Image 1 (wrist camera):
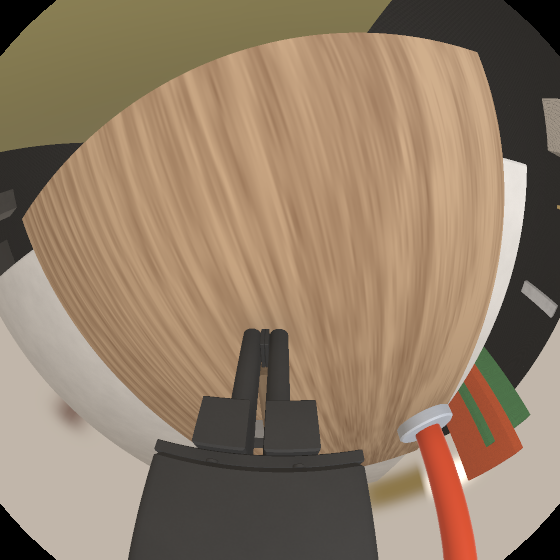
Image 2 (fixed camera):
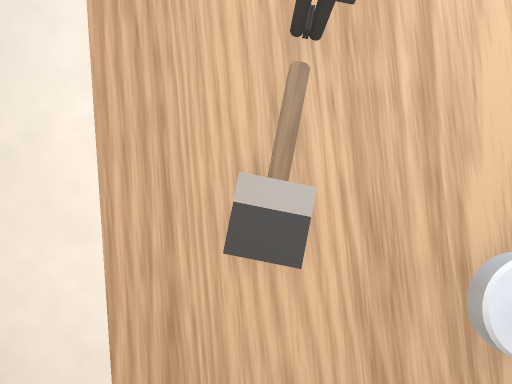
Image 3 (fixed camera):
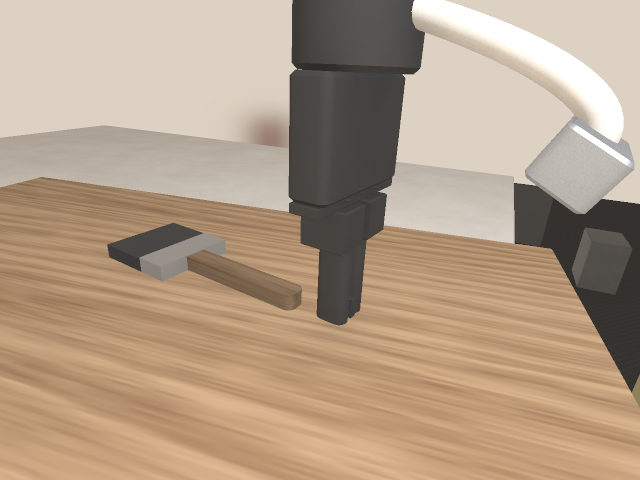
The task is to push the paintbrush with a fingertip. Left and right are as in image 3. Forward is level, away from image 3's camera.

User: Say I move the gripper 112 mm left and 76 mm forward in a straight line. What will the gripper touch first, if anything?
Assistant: The paintbrush
